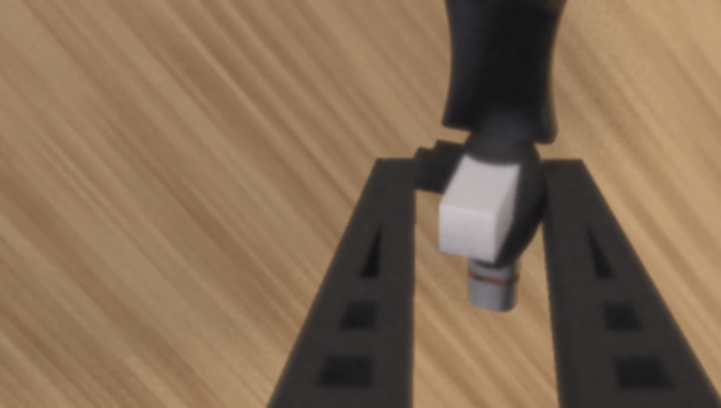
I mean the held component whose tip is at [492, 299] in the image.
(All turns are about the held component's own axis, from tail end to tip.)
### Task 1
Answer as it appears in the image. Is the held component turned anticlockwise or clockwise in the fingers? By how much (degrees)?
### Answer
Clockwise, 18°

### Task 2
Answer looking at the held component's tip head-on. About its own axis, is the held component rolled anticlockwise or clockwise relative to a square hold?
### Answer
Anticlockwise

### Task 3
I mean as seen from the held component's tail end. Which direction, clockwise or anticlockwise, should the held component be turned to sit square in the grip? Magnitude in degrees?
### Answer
Anticlockwise, 18°

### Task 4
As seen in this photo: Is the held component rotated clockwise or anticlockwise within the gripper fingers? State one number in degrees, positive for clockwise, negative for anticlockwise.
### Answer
+18
